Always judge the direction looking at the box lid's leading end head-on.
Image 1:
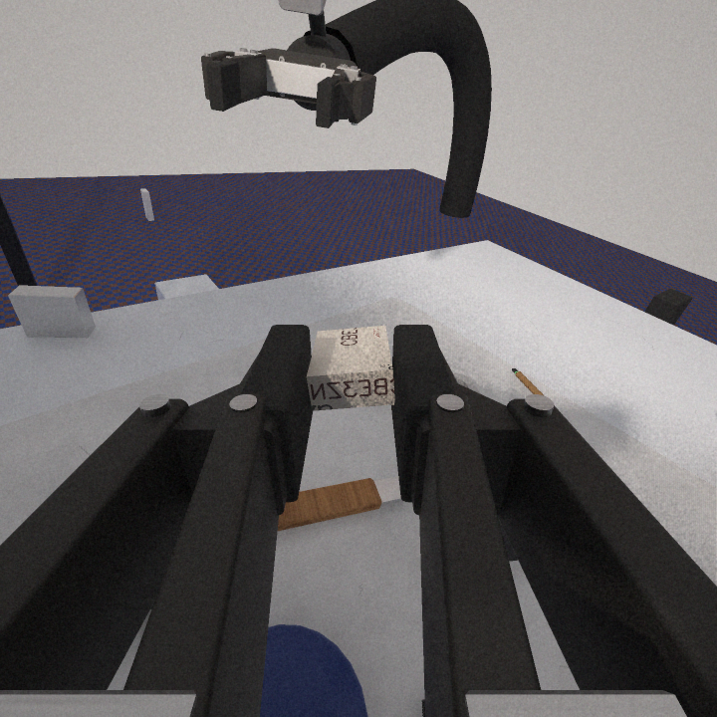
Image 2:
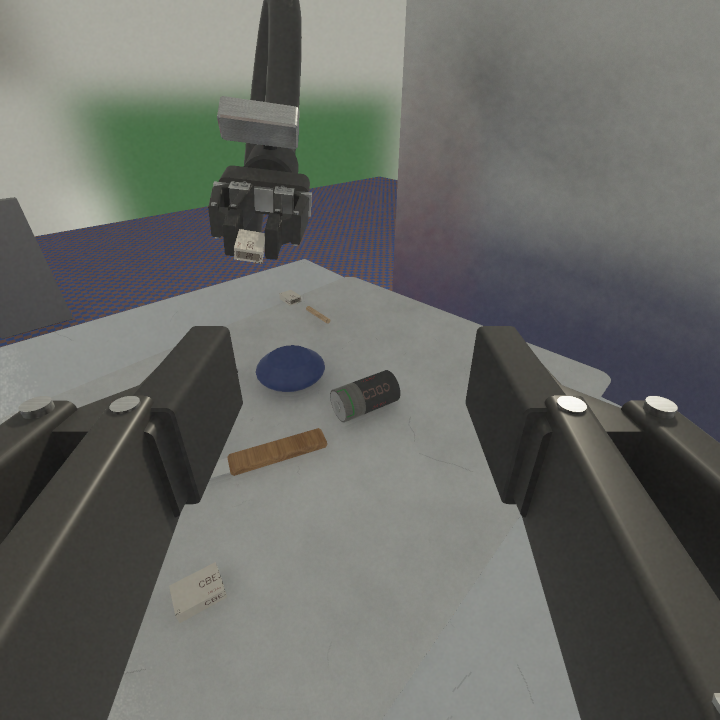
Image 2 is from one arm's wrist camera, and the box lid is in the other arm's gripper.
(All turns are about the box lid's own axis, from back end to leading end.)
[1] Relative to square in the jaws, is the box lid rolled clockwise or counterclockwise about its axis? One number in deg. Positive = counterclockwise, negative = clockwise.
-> -5

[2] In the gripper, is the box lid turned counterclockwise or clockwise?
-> clockwise
